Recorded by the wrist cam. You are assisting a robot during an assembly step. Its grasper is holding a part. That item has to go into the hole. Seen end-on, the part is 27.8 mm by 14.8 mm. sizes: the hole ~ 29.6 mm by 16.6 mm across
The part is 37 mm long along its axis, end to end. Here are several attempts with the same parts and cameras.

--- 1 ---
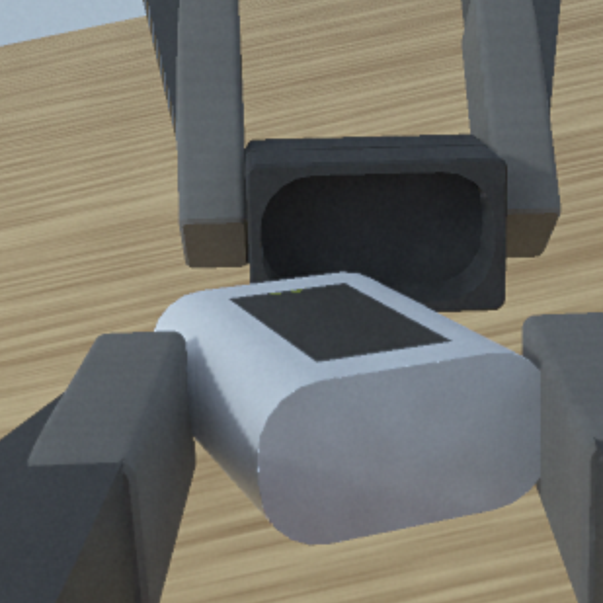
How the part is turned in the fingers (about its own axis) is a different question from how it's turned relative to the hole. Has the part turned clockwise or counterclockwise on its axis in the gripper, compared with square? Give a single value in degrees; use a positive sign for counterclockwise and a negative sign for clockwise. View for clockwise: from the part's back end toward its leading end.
0.2
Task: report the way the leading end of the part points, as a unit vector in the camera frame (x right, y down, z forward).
[-0.39, -0.28, 0.88]

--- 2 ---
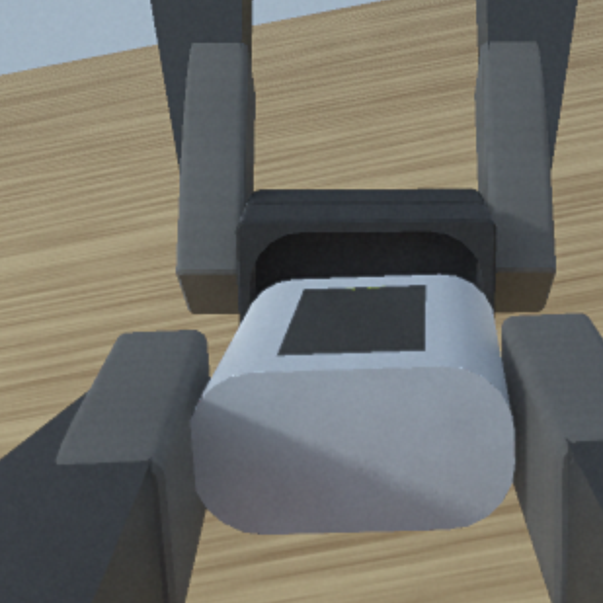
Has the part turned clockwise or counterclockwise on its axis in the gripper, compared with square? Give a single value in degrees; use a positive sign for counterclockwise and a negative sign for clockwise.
0.4
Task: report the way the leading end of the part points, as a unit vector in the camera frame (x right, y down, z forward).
[0.03, -0.30, 0.95]

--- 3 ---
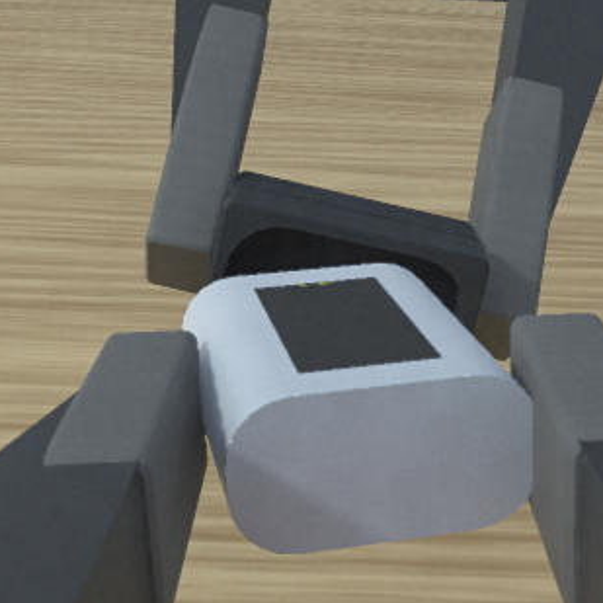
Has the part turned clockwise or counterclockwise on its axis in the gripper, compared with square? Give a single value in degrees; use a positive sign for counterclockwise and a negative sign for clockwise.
-0.3
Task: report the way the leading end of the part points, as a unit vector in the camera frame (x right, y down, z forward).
[-0.23, -0.36, 0.91]

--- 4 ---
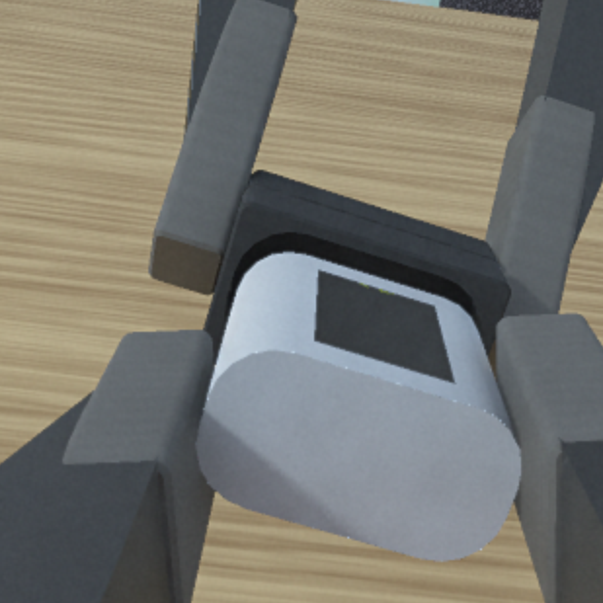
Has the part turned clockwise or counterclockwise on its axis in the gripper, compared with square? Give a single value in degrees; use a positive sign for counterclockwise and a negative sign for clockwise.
-20.2
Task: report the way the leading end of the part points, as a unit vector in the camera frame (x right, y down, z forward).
[-0.03, -0.33, 0.94]

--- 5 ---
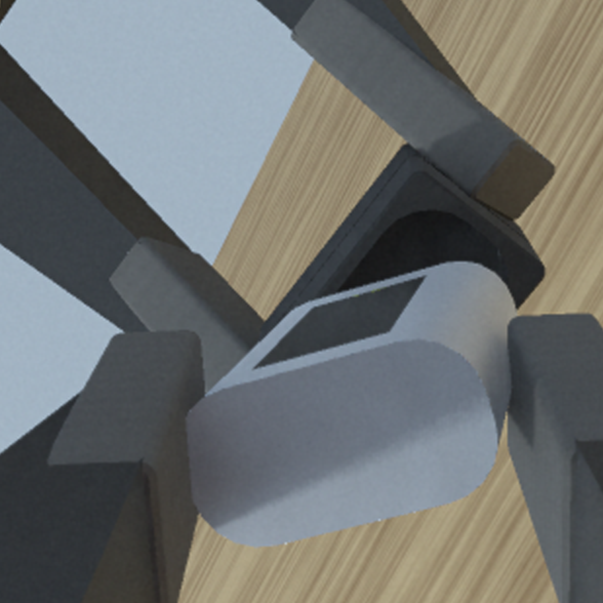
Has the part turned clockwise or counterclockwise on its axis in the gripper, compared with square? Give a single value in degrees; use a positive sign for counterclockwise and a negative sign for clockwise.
15.3
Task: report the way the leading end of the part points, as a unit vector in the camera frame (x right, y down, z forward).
[0.15, -0.28, 0.95]

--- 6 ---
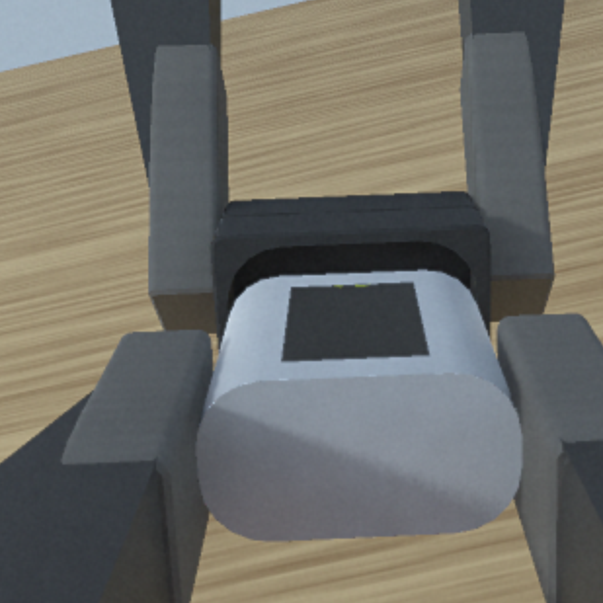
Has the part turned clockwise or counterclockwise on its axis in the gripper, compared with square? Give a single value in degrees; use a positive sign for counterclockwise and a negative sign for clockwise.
0.0
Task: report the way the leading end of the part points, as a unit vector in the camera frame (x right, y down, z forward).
[-0.03, -0.33, 0.94]

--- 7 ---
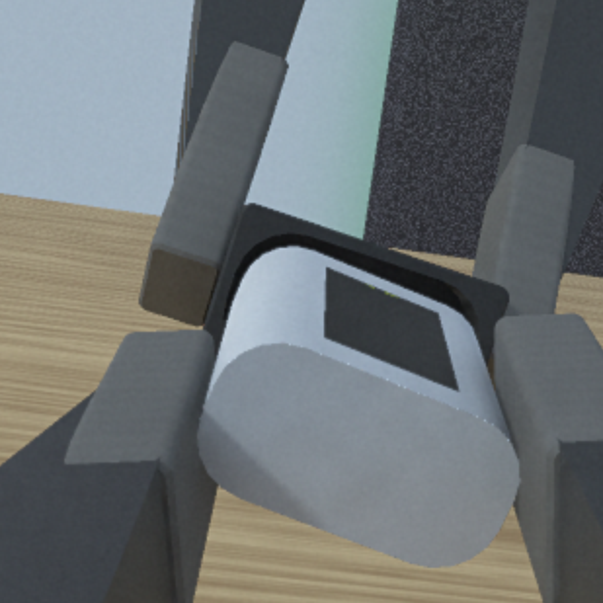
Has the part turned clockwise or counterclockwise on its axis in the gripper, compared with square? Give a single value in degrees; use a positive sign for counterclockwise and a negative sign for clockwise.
-25.4
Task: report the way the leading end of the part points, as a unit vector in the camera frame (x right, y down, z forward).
[-0.03, -0.33, 0.94]

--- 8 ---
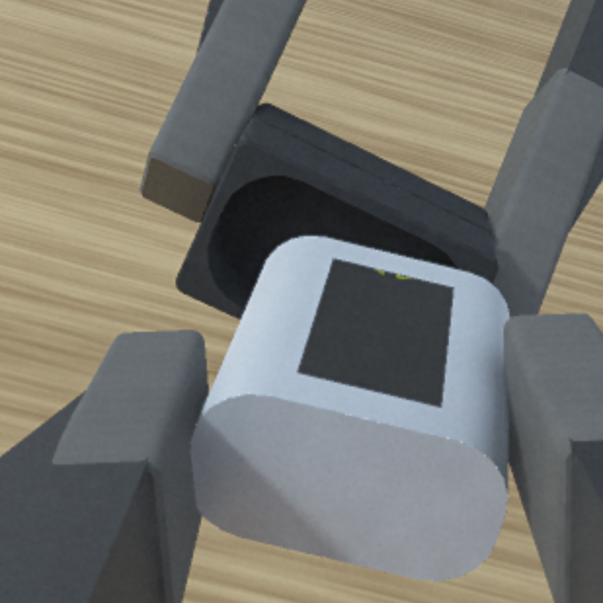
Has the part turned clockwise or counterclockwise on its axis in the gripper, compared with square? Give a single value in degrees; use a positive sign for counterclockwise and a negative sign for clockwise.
-14.5
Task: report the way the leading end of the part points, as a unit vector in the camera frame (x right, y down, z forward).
[0.09, -0.47, 0.88]
